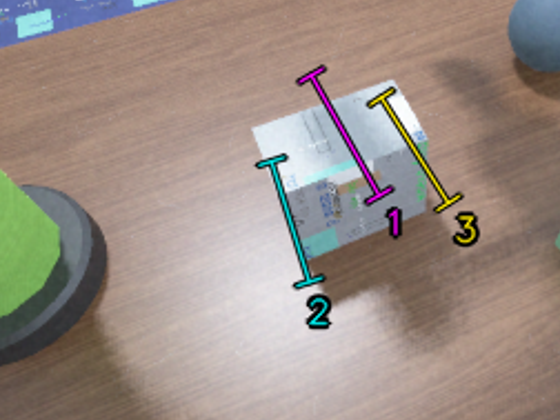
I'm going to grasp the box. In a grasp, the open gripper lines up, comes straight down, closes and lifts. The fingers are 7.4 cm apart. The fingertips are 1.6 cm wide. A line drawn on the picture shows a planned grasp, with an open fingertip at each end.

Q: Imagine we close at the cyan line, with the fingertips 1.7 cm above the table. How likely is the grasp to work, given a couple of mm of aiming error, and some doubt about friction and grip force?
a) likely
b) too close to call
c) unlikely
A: a
